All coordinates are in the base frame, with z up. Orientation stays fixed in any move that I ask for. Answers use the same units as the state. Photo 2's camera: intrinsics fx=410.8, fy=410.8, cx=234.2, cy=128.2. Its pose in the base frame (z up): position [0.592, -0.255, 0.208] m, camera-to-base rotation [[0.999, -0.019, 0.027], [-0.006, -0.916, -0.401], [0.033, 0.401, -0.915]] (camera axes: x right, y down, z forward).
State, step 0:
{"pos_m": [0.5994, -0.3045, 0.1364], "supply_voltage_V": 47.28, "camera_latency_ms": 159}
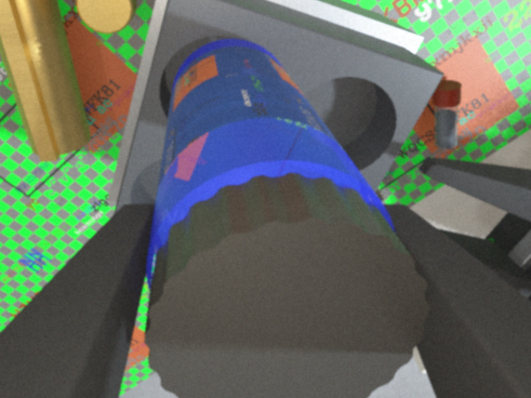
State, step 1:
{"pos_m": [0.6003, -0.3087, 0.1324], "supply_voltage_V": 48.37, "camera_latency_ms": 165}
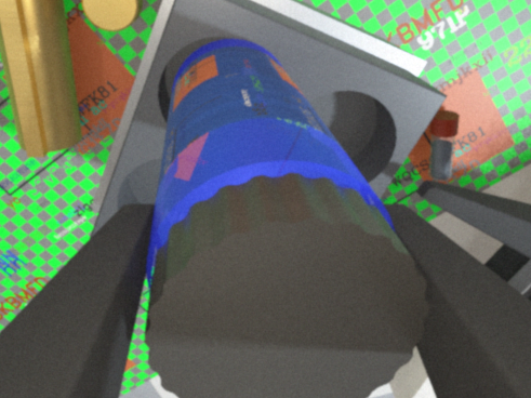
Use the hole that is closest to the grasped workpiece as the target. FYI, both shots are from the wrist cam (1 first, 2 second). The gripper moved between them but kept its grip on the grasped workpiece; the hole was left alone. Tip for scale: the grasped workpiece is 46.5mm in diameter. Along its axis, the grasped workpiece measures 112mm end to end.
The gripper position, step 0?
[0.5994, -0.3045, 0.1364]

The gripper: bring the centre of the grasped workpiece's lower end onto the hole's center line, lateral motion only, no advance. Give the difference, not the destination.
[-0.0047, -0.0013, 0.0000]

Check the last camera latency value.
165 ms
